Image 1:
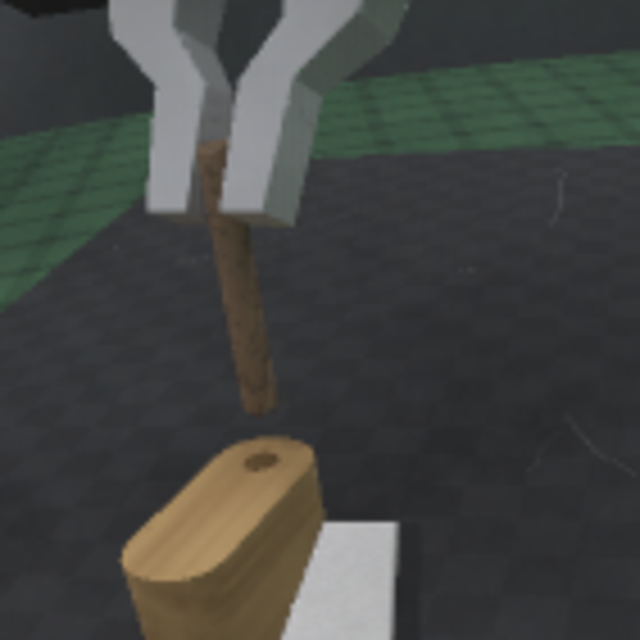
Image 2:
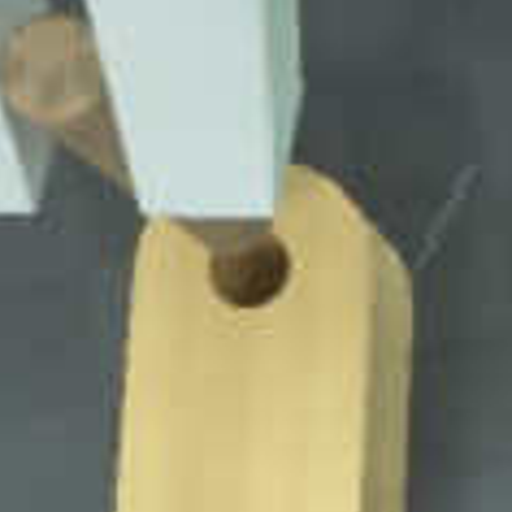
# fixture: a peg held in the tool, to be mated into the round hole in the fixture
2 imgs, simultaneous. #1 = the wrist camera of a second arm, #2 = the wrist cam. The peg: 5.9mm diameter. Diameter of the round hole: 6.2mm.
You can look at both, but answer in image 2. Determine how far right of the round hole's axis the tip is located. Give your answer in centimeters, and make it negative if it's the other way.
+0.06
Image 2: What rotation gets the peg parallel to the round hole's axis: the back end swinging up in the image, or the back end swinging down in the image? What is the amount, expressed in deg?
0 deg
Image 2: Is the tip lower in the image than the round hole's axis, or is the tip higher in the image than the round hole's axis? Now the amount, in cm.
higher, 0.23 cm
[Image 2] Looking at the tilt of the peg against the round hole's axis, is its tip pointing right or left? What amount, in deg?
0 deg
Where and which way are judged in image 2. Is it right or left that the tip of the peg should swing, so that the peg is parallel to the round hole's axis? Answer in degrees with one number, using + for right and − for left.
0
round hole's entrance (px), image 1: (260, 461)
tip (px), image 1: (261, 407)
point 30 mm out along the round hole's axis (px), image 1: (229, 295)
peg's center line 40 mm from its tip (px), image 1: (220, 173)
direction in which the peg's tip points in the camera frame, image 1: [0.10, 0.85, 0.51]
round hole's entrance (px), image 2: (249, 267)
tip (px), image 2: (233, 214)
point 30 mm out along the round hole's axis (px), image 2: (149, 192)
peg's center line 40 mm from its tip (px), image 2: (77, 84)
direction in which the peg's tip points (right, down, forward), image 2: [0.04, 0.23, 0.97]
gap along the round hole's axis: 0.91 cm
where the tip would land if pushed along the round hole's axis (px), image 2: (259, 236)
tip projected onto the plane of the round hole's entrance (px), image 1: (270, 455)
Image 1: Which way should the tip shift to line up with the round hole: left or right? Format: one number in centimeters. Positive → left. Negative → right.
+0.18
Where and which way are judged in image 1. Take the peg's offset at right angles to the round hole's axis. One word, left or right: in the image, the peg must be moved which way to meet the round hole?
left
